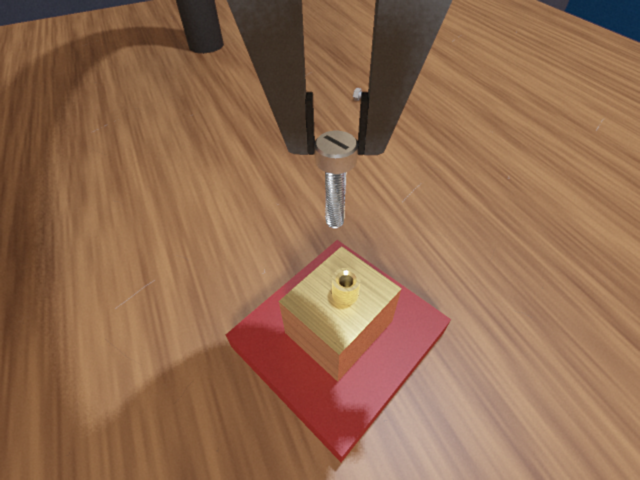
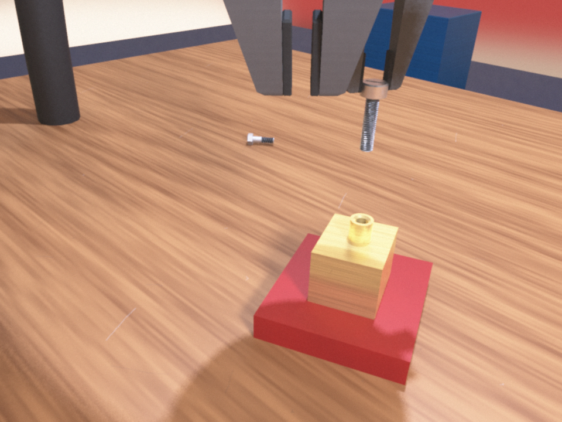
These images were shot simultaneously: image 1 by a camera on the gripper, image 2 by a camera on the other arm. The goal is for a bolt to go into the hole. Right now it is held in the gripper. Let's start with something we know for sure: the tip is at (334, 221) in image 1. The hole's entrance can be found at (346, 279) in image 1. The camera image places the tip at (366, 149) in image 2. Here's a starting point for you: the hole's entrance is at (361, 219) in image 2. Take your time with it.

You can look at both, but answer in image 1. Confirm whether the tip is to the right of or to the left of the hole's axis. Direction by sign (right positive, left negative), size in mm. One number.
-4.9

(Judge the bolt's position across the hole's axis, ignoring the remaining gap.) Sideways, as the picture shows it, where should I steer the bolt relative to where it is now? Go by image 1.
Further right

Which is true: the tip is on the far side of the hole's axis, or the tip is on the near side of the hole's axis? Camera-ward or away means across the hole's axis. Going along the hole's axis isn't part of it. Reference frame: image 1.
Near side

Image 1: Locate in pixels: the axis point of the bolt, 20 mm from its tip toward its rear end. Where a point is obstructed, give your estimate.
(335, 173)

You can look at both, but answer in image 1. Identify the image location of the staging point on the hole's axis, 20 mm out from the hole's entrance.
(348, 248)

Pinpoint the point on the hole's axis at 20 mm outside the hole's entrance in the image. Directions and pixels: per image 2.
(366, 182)

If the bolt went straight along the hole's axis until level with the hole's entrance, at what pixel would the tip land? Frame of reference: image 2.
(356, 224)

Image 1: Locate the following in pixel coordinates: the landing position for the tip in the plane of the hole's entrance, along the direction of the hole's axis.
(333, 287)
